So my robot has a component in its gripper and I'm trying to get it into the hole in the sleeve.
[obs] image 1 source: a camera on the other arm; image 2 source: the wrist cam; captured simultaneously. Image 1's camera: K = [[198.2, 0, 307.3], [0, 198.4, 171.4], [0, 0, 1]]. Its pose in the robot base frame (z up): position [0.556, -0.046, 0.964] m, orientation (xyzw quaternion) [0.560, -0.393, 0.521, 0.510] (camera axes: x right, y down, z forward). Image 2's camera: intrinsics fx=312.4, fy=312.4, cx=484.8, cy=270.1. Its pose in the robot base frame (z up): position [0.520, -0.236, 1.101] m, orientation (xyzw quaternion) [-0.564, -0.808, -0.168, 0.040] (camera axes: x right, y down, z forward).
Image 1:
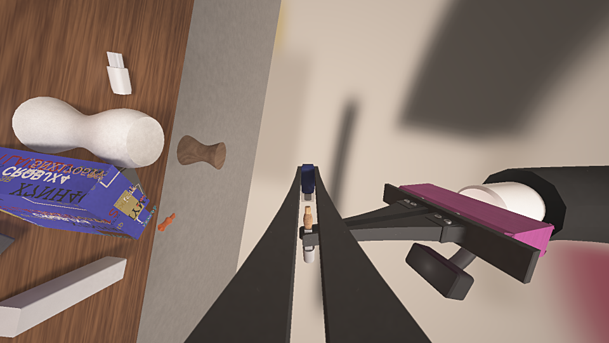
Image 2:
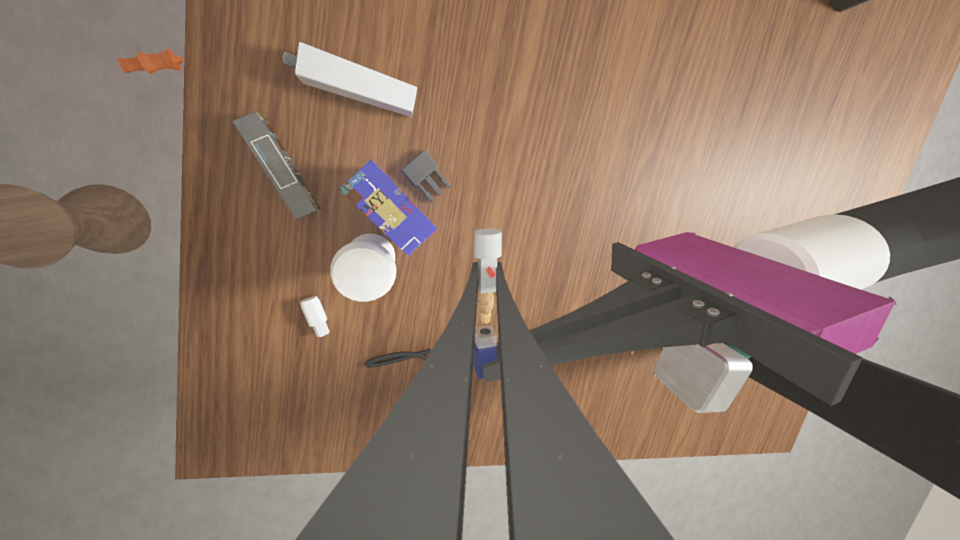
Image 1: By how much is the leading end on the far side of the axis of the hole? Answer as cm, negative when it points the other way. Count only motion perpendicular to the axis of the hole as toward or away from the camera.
0.0

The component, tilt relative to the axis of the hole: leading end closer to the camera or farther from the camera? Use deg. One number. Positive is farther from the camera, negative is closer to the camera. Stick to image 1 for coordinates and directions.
0
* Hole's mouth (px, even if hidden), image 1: (307,199)
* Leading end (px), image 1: (307,206)
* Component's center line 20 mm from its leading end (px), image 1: (308,232)
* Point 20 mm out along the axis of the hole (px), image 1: (307,225)
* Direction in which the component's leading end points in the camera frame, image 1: [-0.02, -0.97, -0.23]
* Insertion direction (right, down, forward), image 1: [0.00, -0.97, -0.24]
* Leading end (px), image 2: (485,321)
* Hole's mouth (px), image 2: (485,331)
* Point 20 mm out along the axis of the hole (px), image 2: (485,291)
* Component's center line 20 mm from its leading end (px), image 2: (486,280)
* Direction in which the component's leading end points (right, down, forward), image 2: [-0.02, 0.91, 0.42]
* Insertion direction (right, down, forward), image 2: [-0.01, 0.92, 0.40]
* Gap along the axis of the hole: 0.5 cm
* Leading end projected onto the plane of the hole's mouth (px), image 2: (485,331)
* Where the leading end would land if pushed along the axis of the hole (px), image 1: (307,199)
